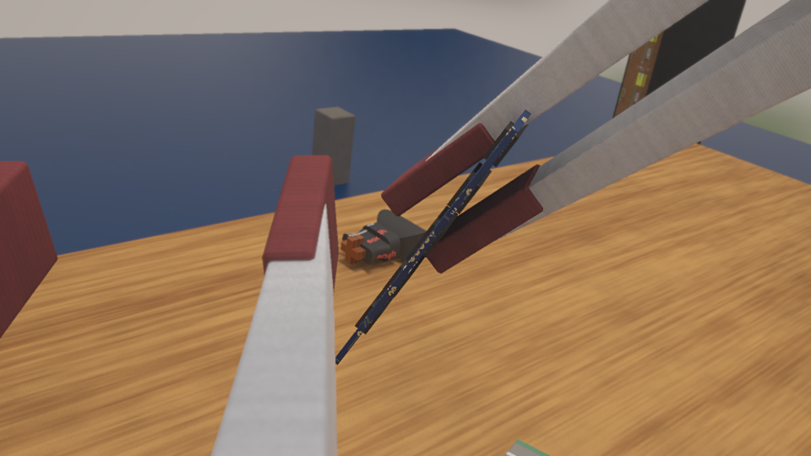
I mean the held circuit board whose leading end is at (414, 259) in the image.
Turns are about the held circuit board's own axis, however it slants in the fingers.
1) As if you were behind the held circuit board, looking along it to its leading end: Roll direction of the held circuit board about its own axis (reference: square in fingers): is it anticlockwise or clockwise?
clockwise
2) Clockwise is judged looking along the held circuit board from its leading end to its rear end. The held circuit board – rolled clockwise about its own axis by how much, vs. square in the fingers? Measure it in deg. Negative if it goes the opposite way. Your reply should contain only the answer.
-17
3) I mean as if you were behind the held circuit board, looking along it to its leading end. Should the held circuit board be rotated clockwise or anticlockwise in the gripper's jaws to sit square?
anticlockwise
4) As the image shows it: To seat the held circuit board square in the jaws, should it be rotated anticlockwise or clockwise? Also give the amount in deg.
clockwise, 17°
